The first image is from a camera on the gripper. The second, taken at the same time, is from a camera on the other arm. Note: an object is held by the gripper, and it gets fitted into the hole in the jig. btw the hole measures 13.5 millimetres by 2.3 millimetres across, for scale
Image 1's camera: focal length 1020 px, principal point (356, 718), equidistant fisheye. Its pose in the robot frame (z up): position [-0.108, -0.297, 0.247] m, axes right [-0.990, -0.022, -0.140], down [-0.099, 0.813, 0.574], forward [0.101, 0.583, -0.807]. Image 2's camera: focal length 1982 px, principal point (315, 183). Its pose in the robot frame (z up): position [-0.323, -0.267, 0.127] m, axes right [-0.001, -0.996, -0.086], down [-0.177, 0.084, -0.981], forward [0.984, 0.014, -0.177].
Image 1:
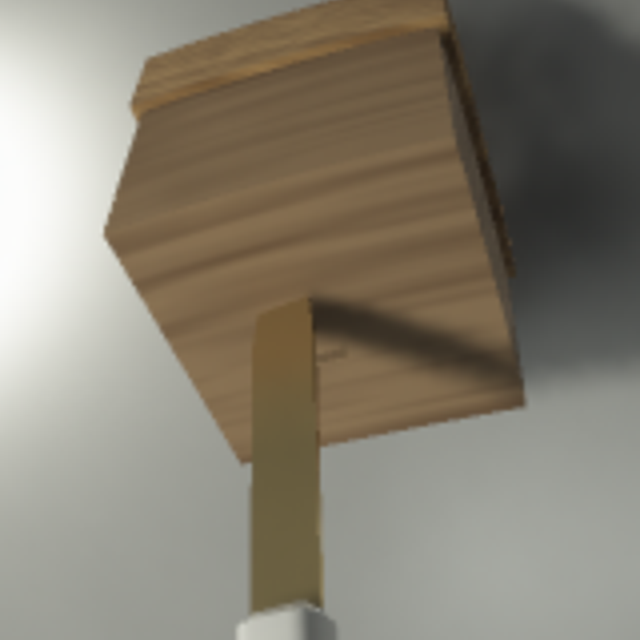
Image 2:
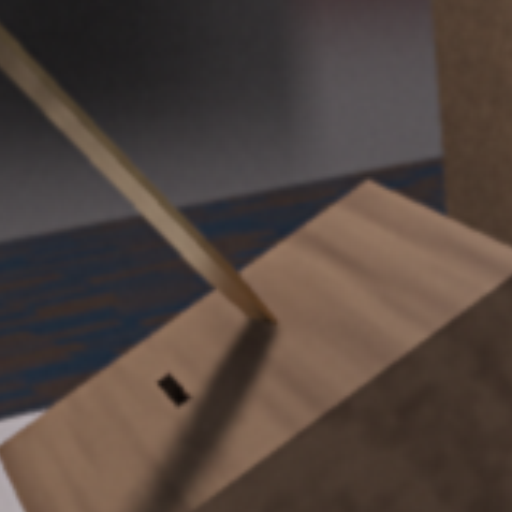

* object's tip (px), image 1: (283, 305)
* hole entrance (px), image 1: (313, 359)
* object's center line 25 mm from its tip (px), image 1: (284, 414)
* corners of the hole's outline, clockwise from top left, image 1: (279, 363), (345, 348), (349, 356), (283, 371)
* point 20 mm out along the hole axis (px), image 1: (310, 433)
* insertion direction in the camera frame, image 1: [0.00, -0.89, 0.46]
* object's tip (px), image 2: (263, 319)
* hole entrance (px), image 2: (173, 389)
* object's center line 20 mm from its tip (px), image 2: (161, 213)
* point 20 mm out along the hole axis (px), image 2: (88, 268)
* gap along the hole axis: 0 mm
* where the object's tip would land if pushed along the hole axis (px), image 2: (264, 321)
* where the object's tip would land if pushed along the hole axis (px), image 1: (283, 304)
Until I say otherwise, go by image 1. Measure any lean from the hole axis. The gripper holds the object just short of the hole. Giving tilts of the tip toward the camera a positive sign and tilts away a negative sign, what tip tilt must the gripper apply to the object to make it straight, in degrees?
-9°
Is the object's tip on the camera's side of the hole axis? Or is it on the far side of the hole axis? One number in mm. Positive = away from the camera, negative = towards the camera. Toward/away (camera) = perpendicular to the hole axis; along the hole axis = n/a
-14
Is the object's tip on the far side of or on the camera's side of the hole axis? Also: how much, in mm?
14 mm to the camera's side
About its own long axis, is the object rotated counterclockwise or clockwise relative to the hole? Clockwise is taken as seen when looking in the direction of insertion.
counterclockwise
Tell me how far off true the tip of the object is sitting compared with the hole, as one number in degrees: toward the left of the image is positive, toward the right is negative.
3°
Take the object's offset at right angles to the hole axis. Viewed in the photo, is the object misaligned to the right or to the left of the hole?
Left
